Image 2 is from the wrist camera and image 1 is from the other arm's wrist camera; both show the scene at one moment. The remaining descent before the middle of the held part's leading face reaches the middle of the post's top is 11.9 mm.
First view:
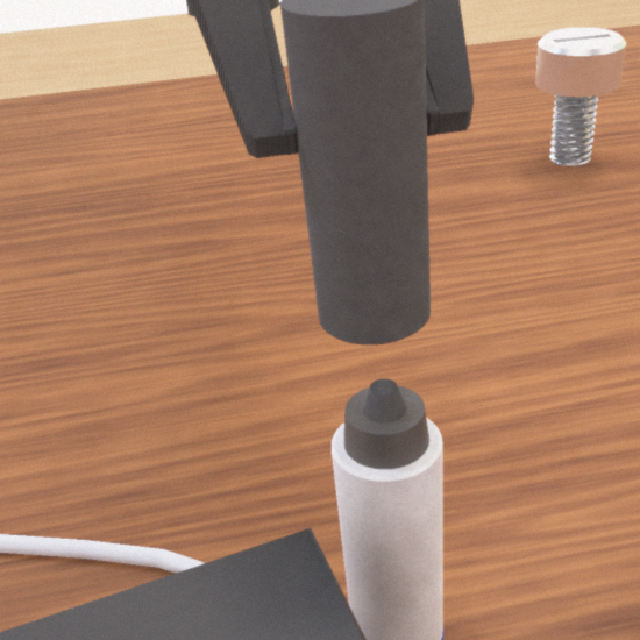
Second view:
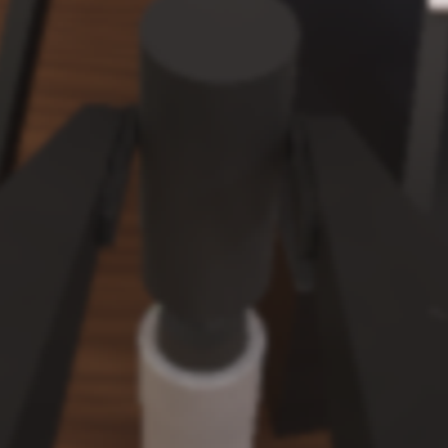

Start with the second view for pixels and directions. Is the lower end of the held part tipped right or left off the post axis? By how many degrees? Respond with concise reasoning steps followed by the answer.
Lower end at (205, 272)
30 mm back along its center line: (213, 133)
If it were straight, that would be at (211, 133)
The difference has a component of 2.2 px right
At about 7.98 px/mm, that's 2.2 / 7.98 = 0.3 mm
Its upper end leans asin(0.3 / 30) = 1° that way, so its lower end points left
=> left, 1 degree

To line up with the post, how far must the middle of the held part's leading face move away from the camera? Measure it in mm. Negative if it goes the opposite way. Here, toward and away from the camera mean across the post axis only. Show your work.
The second view: lower end at (205, 272), post at (203, 295)
The first view: lower end at (374, 314), post at (383, 386)
Let g be the gap along the axis, d the offset away from the second view's camera, and s the offset to the right in the second view
s ≈ 0.1 mm
In the second view it looks 3.5 mm out along the axis: 0.58 g + 0.82 d = 3.5
In the first view it looks 12.0 mm out along the axis: 0.8 g - 0.59 d - 0.11 s = 12.0
Solving: g = 11.9 mm, d = -4.2 mm
=> 4.2

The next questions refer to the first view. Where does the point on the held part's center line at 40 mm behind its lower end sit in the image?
(356, 60)

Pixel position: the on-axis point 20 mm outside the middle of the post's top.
(377, 283)

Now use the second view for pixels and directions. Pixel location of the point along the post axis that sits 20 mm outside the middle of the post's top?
(207, 216)

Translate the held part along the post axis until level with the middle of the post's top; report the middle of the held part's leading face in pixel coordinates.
(203, 316)

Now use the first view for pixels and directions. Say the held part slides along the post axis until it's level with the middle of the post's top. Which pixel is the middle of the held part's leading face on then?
(378, 372)
